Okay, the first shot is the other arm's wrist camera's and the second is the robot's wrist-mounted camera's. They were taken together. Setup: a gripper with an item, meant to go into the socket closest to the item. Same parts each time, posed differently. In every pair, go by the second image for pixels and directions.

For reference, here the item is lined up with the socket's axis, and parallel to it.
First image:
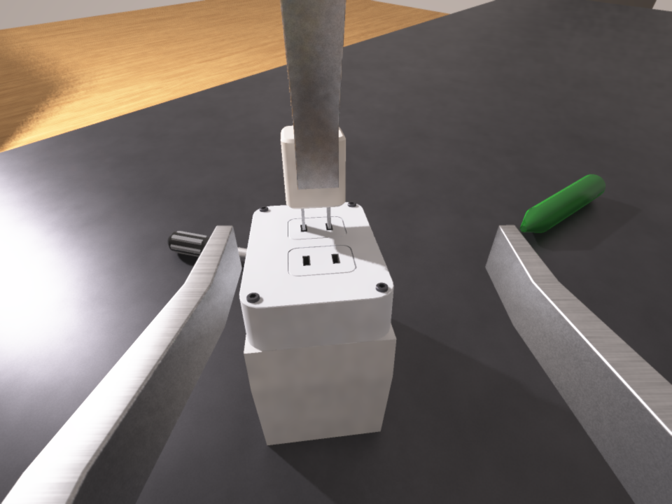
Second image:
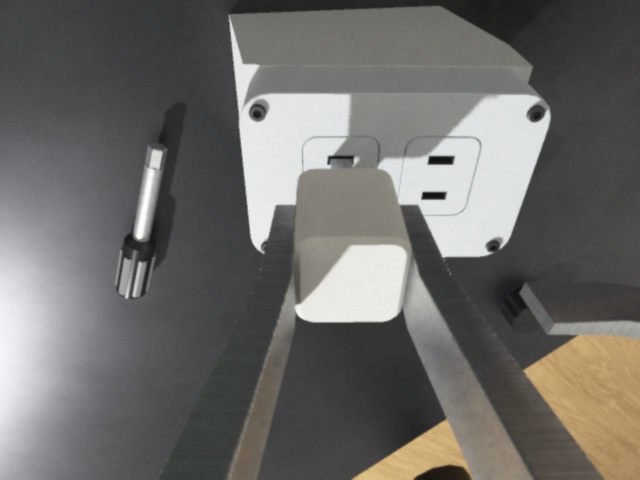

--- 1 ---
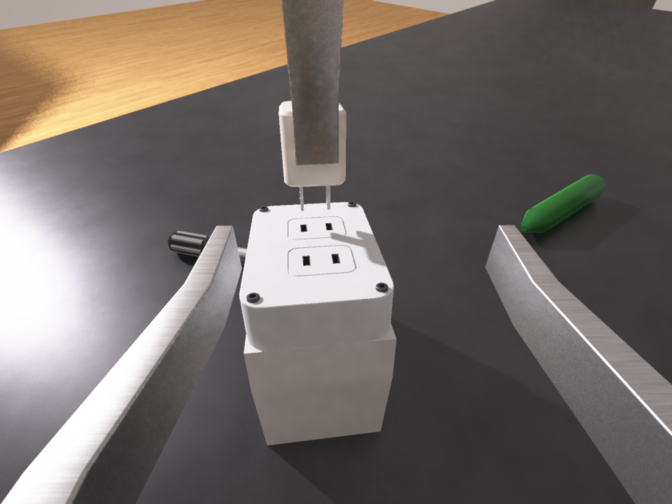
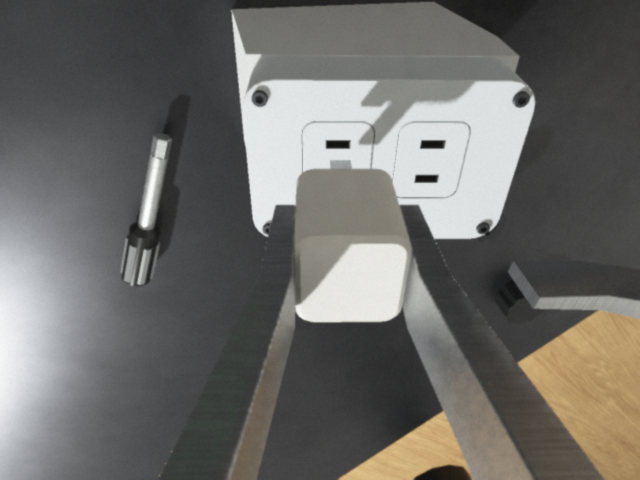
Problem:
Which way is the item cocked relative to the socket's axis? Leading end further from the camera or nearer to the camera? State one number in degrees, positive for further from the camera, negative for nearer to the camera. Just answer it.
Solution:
0
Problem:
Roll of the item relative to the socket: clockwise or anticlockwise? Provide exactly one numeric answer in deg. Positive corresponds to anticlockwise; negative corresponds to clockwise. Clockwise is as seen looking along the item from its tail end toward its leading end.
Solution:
0
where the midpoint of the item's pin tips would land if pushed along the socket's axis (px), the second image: (337, 162)

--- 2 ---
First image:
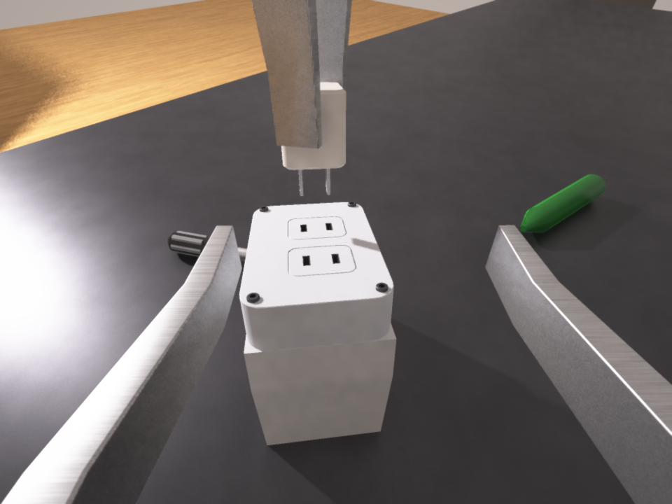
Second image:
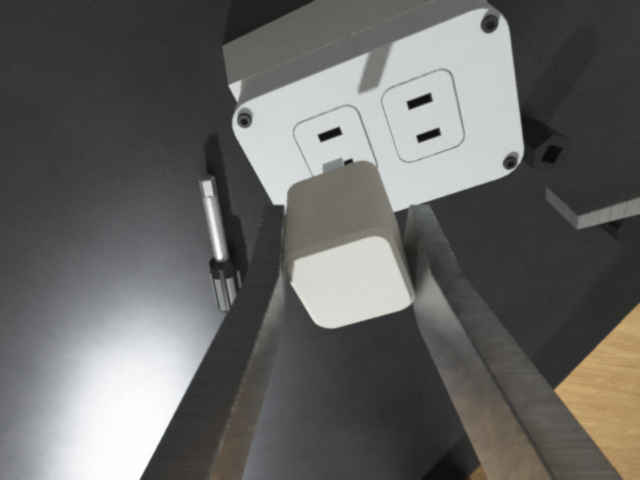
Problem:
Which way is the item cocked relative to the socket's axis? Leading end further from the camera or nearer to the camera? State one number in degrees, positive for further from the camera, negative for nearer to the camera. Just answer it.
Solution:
0
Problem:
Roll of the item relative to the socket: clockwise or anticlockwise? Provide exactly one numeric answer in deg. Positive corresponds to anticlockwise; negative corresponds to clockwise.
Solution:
0
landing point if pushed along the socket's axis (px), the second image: (337, 150)

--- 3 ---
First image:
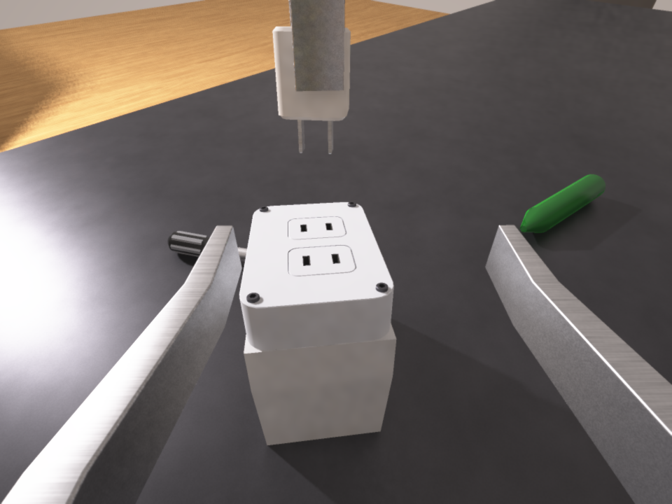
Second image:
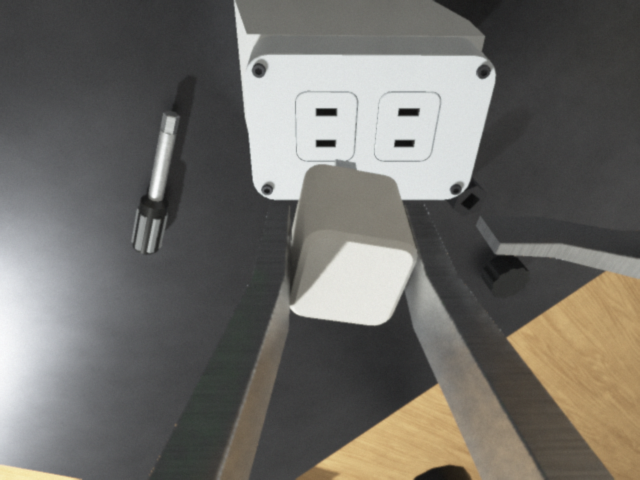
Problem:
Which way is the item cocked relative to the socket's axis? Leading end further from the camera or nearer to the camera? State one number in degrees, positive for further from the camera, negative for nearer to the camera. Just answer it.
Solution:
1
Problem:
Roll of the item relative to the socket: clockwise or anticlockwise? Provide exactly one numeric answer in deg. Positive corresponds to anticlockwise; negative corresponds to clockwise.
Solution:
-12
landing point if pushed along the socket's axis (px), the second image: (334, 125)
